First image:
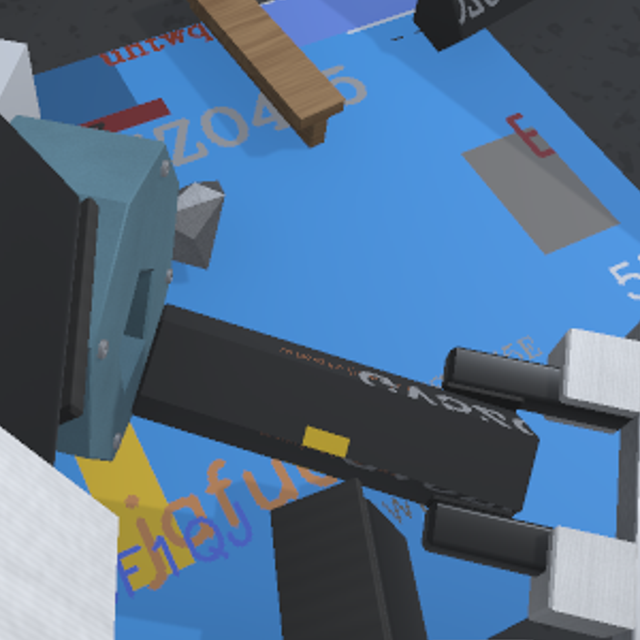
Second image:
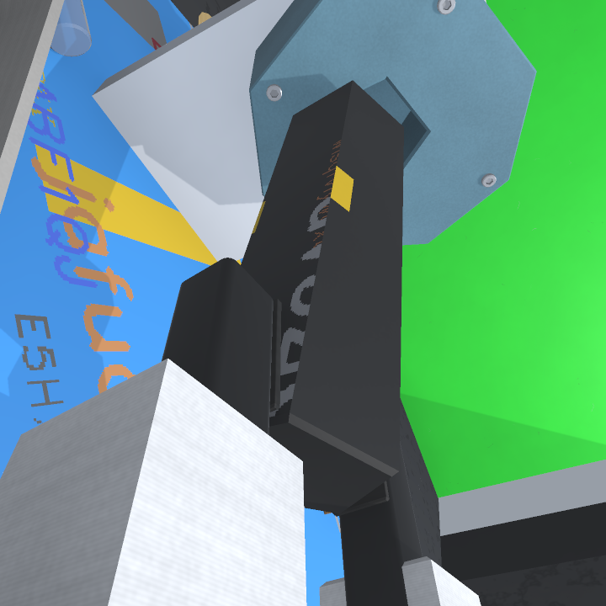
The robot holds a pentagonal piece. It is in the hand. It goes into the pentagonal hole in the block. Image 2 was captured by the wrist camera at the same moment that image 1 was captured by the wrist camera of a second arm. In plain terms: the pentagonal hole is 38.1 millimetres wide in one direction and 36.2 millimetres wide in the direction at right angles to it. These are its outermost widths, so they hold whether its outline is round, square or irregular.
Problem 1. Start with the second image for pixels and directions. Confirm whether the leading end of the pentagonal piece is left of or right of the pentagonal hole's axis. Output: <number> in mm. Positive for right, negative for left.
-6.9
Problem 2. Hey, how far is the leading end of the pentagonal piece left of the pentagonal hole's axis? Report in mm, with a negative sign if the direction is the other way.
6.9
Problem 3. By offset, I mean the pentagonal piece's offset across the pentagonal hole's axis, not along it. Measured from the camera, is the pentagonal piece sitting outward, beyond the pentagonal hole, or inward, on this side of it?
Inward
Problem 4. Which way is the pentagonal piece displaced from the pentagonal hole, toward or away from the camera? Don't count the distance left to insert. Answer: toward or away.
toward
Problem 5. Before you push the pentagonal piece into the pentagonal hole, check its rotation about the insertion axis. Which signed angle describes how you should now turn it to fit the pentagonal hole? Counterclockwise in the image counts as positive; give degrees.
-8°
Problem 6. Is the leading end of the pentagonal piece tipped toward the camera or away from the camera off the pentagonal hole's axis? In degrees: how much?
2 degrees toward
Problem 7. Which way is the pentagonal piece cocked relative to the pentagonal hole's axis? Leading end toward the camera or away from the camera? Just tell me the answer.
Toward
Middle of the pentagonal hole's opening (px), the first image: (137, 325)
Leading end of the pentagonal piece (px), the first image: (147, 357)
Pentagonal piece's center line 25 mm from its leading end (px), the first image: (226, 381)
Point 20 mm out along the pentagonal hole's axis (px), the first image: (201, 338)
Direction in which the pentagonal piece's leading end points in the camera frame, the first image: [-0.95, -0.30, -0.02]
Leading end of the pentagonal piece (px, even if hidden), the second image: (346, 136)
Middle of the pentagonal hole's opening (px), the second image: (368, 140)
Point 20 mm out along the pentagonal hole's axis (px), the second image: (376, 166)
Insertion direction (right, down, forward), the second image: [-0.02, -0.67, 0.74]
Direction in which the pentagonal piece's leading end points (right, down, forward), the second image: [0.15, -0.72, 0.67]
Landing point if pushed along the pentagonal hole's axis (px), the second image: (345, 130)
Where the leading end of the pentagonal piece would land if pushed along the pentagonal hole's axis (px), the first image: (132, 354)
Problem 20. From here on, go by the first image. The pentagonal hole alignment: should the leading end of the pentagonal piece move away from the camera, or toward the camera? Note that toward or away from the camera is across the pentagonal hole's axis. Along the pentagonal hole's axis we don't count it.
Toward
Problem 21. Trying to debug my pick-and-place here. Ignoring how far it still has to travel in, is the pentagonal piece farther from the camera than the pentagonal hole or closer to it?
Farther
